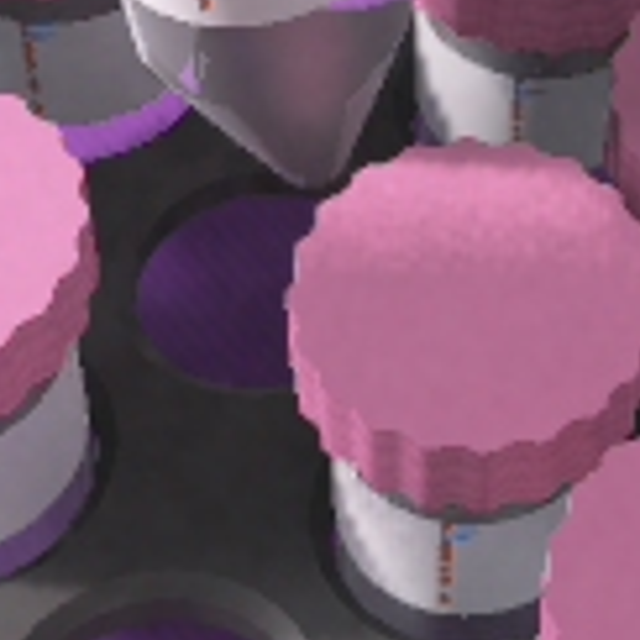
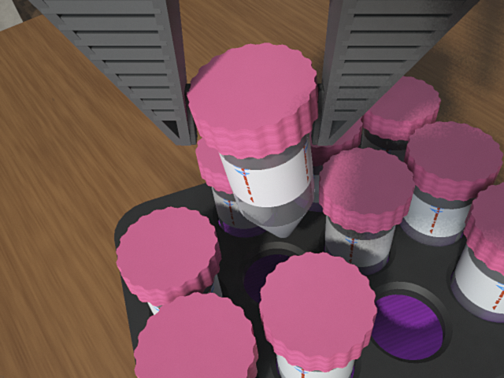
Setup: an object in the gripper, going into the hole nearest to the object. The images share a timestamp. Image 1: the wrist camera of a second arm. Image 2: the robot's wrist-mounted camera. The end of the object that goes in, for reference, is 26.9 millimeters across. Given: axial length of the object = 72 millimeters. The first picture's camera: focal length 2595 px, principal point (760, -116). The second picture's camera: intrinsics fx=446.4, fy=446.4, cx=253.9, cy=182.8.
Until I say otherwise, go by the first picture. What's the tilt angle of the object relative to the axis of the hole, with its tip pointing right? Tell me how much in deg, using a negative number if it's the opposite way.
7

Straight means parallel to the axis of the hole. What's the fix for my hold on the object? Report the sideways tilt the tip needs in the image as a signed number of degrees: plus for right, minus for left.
-7°

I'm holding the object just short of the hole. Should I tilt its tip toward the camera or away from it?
Away from the camera.

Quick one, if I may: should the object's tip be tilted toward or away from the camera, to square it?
Away

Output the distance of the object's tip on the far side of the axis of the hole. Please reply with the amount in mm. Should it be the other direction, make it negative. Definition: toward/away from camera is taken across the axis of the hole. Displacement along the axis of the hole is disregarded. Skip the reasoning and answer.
-3
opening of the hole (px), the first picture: (263, 265)
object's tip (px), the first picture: (313, 161)
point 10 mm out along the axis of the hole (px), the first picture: (258, 212)
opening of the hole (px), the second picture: (276, 273)
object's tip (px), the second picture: (283, 230)
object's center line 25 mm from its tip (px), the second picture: (274, 191)
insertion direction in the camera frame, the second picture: [0.08, 0.69, 0.72]
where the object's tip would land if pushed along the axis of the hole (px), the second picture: (285, 262)
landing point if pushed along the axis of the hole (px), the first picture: (319, 282)

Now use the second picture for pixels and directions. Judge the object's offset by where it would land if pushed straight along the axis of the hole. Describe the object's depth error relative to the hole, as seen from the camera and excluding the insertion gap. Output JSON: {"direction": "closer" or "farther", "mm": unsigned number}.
{"direction": "farther", "mm": 5}
